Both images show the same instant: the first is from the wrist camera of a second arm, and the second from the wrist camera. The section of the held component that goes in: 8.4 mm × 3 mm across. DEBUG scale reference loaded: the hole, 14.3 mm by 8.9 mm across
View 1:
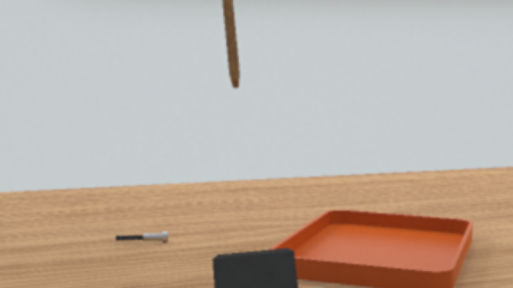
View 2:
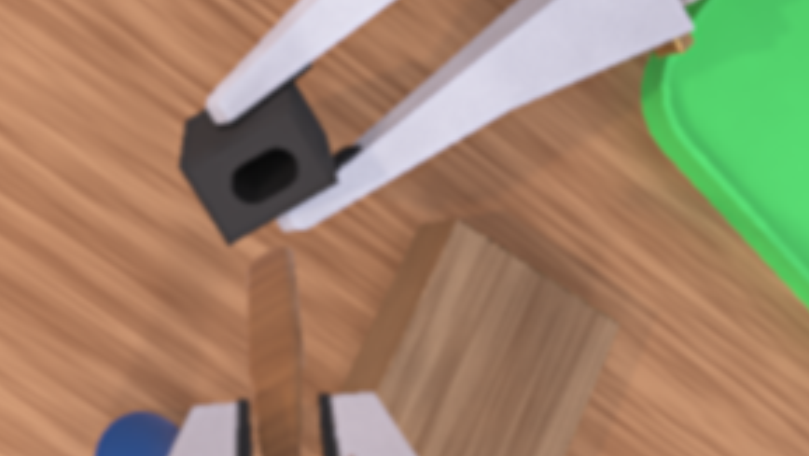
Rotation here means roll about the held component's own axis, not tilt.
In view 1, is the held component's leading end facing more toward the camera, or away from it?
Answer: Toward

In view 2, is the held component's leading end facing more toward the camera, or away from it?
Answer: Away

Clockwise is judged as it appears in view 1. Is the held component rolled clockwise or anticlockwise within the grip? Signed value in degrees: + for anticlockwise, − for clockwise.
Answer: -26.8
